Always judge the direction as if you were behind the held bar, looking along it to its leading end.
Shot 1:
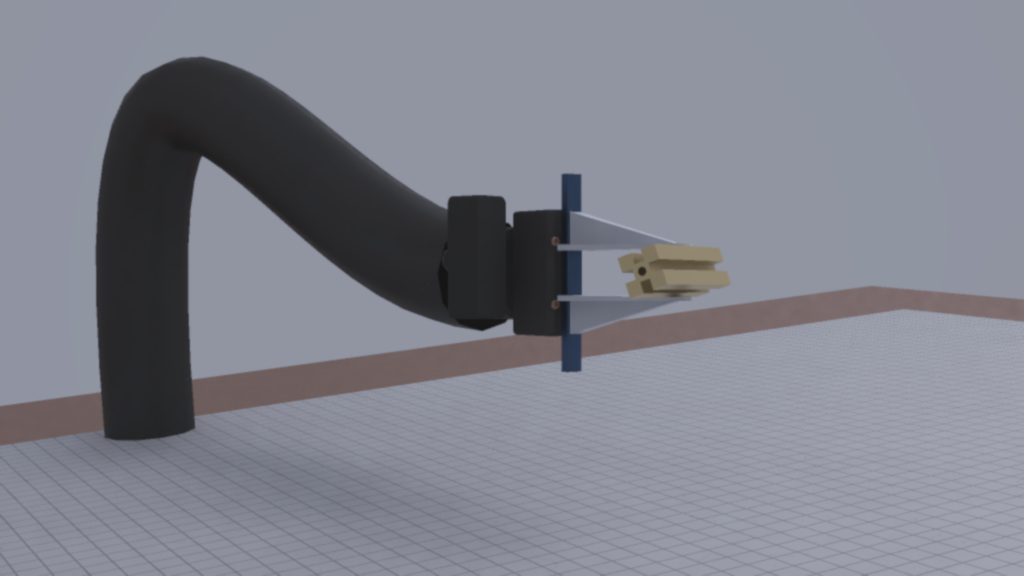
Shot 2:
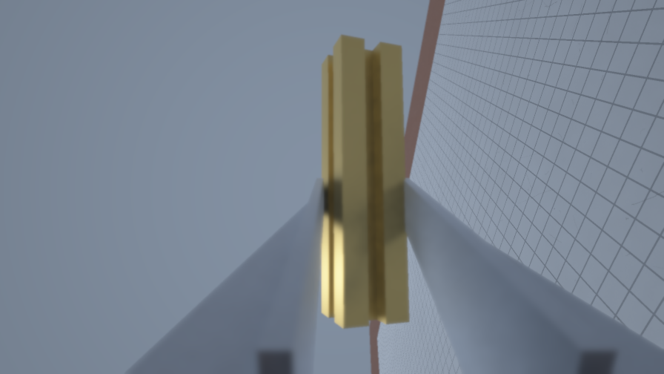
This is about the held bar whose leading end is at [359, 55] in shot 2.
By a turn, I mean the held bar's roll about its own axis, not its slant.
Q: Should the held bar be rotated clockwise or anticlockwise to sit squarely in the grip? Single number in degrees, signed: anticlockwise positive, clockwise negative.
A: 19
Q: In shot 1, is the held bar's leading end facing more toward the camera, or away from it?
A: toward
